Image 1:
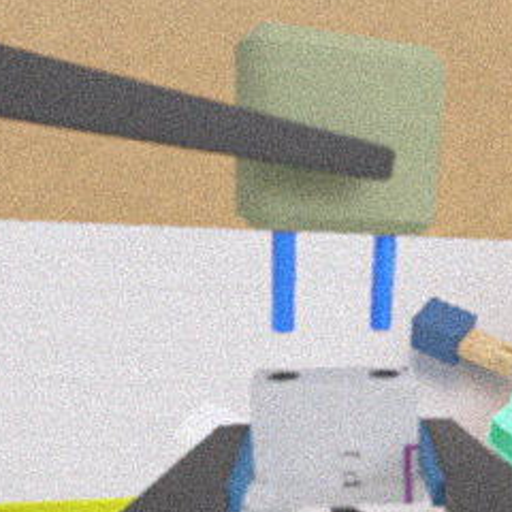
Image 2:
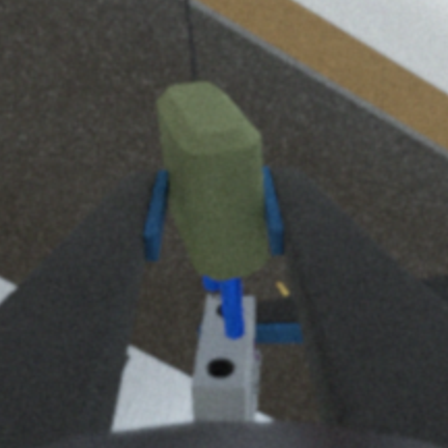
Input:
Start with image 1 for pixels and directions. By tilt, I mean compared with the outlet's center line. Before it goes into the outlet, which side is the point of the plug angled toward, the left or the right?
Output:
It's angled toward the left.
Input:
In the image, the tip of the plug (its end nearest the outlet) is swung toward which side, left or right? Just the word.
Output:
left
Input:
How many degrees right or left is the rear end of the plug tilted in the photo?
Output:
4° right.
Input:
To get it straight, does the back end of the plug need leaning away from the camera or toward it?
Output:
Toward the camera
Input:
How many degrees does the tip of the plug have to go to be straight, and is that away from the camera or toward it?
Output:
4°, away from the camera
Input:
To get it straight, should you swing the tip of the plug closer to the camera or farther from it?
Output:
farther
